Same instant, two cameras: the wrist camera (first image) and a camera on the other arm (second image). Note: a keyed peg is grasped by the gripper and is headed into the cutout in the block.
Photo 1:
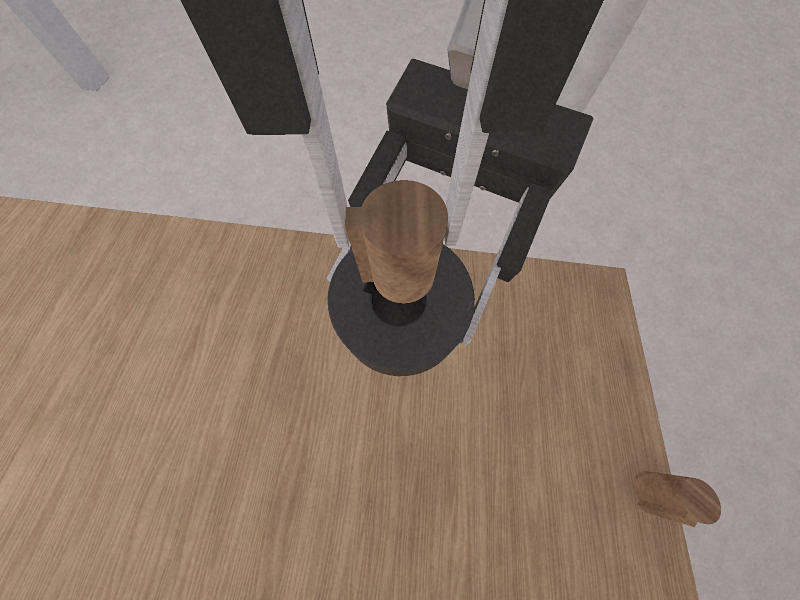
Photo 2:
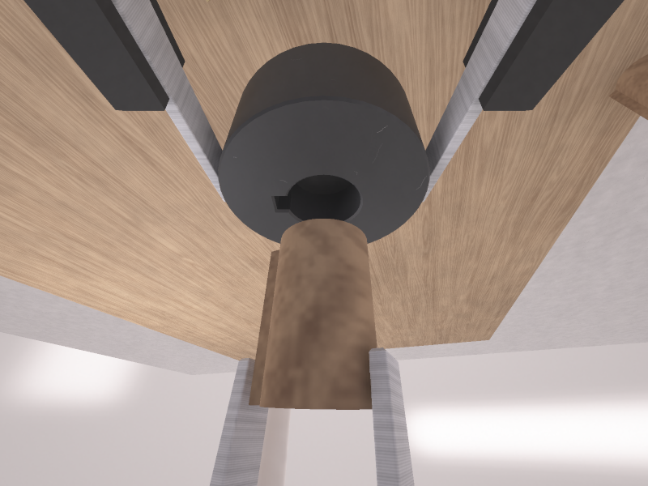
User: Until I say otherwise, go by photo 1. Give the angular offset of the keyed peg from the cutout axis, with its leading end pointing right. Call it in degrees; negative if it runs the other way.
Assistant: +0.7
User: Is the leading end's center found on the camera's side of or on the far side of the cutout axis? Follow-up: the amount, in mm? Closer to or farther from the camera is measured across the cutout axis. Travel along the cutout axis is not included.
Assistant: Far side, 4.7 mm
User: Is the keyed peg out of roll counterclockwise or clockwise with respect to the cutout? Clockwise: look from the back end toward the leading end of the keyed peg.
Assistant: Counterclockwise
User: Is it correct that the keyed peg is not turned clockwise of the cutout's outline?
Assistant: Yes
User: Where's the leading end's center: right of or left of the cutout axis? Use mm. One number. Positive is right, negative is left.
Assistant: +2.2
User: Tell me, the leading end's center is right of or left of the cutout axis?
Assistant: Right
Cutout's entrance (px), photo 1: [399, 297]
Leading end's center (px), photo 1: [403, 274]
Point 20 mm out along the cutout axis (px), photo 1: [399, 285]
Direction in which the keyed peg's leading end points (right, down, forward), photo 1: [0.01, 0.34, 0.94]
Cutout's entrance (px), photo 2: [323, 204]
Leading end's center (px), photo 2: [324, 244]
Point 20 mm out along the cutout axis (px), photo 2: [323, 240]
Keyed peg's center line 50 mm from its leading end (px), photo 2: [321, 391]
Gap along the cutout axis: 25.7 mm
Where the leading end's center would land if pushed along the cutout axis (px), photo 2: [324, 196]
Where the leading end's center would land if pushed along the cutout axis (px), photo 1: [403, 290]
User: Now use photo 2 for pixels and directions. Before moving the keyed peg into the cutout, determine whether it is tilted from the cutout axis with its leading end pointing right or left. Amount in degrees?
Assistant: Right, 0.8°
